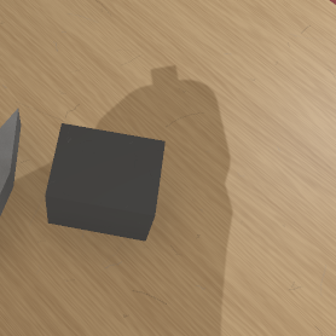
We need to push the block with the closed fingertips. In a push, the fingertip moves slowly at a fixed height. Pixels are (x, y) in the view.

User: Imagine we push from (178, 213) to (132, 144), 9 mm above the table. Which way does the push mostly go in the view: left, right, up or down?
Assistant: up

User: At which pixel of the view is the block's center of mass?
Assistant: (104, 183)

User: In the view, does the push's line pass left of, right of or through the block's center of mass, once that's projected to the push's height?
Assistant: Right of it

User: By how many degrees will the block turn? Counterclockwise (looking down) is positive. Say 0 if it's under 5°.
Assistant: 27
